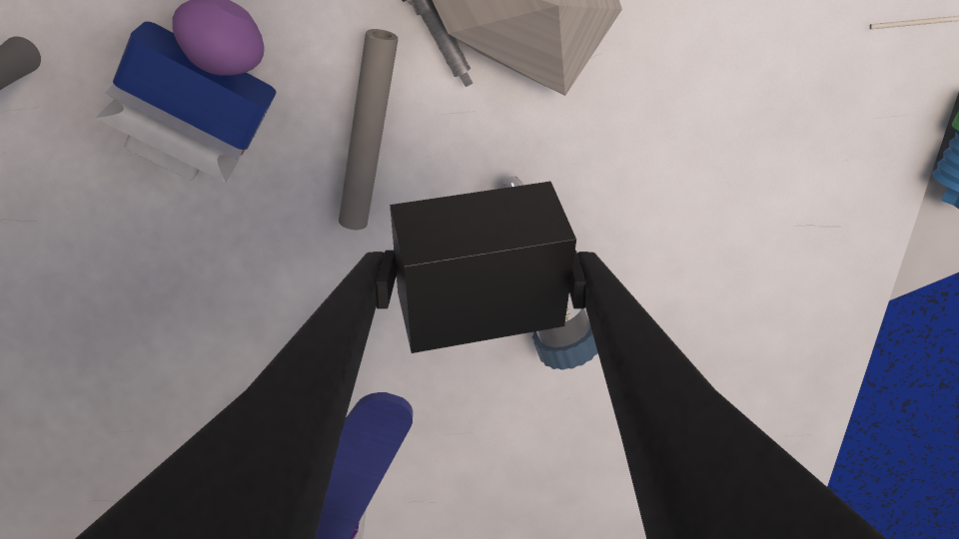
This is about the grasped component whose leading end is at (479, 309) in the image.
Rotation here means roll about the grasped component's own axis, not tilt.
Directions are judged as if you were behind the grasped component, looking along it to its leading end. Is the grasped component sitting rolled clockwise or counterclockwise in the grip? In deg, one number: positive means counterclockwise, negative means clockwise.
13

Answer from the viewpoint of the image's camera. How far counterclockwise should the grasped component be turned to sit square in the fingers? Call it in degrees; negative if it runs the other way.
-13
